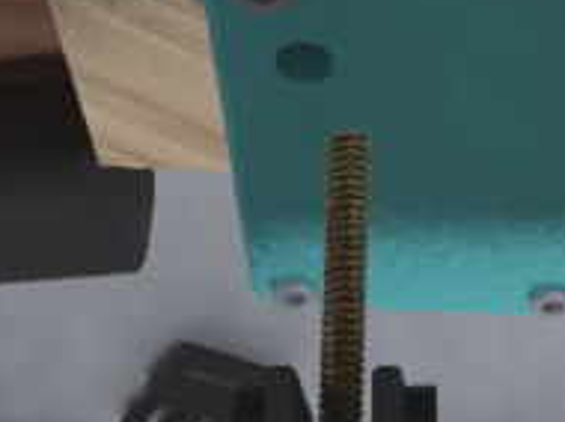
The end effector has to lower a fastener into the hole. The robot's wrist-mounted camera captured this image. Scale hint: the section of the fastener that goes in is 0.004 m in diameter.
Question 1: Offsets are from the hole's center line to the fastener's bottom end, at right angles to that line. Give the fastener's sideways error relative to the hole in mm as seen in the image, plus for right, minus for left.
+4 mm
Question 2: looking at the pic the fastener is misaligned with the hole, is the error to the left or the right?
to the right
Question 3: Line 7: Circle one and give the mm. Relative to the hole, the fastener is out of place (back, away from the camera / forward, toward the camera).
Back, away from the camera, 3 mm
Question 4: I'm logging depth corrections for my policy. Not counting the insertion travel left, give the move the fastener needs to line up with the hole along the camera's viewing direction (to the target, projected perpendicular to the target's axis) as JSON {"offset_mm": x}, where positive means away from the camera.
{"offset_mm": -3}
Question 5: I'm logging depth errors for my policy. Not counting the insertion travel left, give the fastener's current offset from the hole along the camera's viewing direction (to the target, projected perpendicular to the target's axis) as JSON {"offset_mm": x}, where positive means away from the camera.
{"offset_mm": 3}
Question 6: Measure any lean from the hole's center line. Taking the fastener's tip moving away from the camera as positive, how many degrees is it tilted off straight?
-8.2°
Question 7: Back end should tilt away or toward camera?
toward
